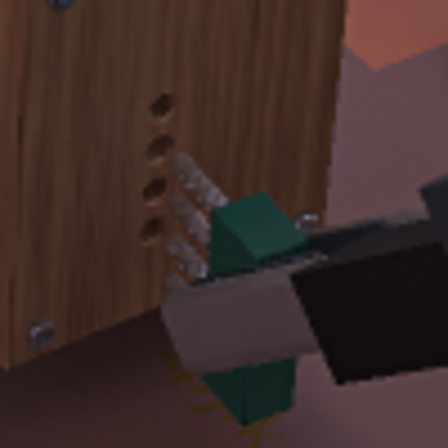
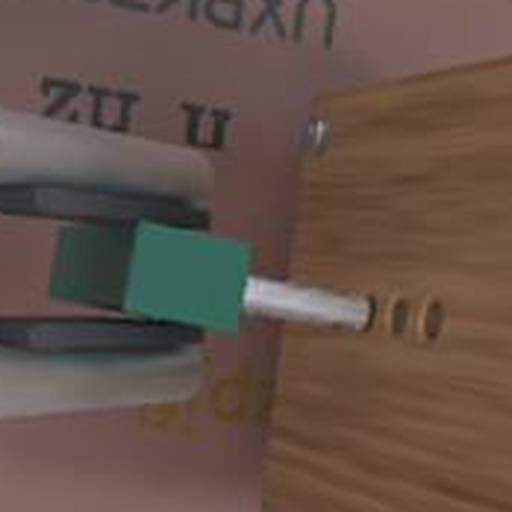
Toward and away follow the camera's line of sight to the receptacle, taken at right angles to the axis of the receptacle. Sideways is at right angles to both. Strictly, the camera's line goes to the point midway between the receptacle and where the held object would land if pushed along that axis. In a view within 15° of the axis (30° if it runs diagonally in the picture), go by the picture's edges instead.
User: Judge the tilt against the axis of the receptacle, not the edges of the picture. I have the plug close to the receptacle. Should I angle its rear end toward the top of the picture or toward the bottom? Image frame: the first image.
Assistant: Top

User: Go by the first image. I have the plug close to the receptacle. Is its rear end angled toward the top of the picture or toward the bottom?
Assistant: Bottom

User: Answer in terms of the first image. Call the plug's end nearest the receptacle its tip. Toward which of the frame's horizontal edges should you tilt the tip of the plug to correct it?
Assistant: Toward the bottom edge

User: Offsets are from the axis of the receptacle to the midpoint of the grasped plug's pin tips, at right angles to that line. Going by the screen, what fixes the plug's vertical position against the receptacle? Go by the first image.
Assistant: Bring it higher

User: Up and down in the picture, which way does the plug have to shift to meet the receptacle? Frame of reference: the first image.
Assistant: Up

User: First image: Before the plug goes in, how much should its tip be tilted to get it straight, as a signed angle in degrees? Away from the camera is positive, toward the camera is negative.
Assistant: -2.1°

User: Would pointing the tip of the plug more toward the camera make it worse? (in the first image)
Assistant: No

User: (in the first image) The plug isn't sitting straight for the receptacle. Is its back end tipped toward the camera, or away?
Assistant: Toward

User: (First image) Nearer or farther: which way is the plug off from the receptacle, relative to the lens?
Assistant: Farther

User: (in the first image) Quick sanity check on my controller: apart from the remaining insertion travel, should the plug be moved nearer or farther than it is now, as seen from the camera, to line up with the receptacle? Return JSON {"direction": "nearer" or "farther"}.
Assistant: {"direction": "nearer"}
